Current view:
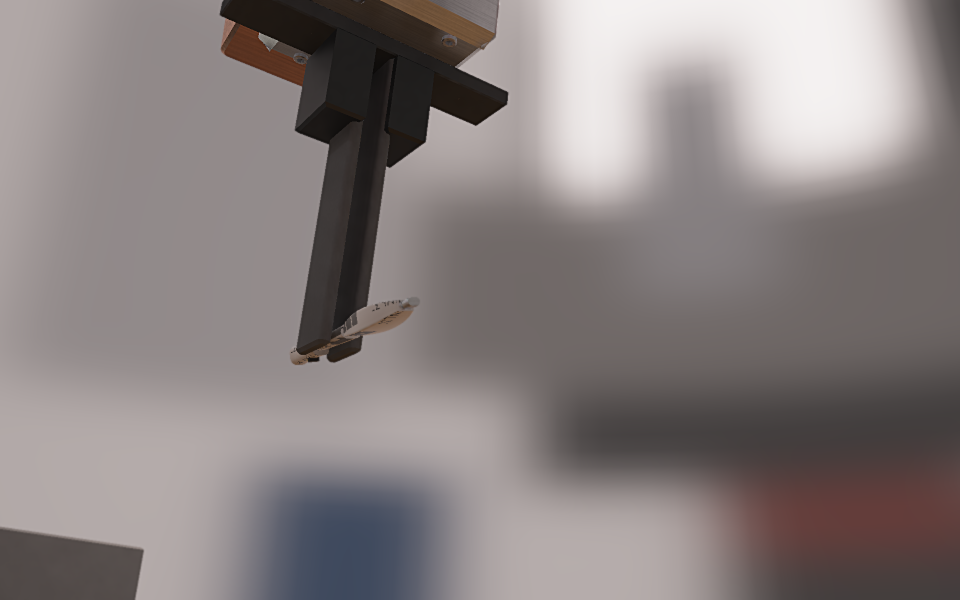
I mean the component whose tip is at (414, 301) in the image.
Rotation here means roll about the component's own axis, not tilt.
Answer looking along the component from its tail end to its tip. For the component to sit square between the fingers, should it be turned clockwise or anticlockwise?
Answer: anticlockwise
